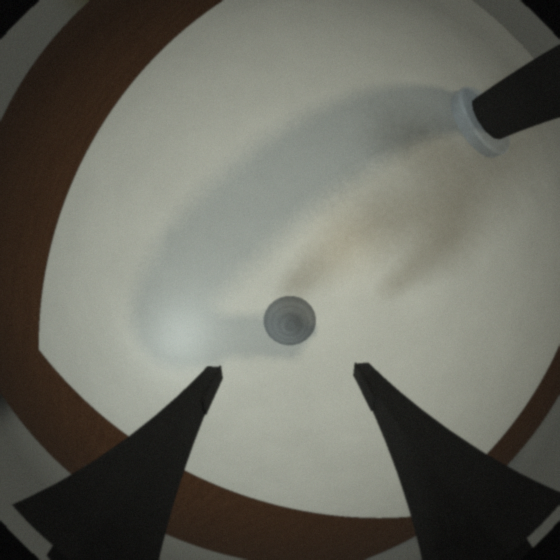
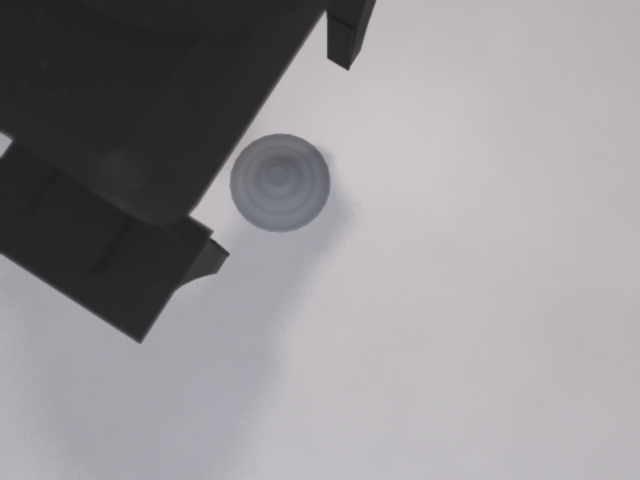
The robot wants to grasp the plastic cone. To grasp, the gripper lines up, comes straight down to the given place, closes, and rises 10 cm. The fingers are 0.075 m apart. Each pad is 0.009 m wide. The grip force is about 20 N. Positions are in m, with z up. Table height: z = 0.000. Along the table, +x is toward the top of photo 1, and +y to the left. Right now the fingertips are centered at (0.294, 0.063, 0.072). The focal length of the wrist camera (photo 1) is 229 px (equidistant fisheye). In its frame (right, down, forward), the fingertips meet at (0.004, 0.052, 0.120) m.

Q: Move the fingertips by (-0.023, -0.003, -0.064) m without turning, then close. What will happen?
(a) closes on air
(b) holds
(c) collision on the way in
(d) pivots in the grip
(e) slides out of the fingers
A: a

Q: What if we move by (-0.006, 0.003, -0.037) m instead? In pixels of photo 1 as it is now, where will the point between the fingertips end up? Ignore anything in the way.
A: (283, 353)

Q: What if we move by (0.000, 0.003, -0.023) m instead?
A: (283, 354)
